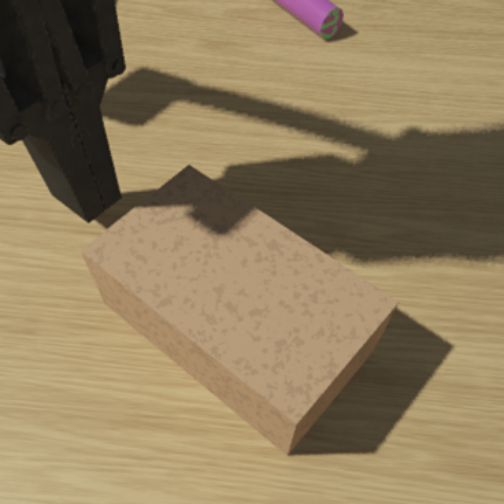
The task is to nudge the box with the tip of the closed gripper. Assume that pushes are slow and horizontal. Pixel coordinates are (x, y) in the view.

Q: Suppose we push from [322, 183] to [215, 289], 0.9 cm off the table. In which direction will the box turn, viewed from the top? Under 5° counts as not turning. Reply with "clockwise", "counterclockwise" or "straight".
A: counterclockwise
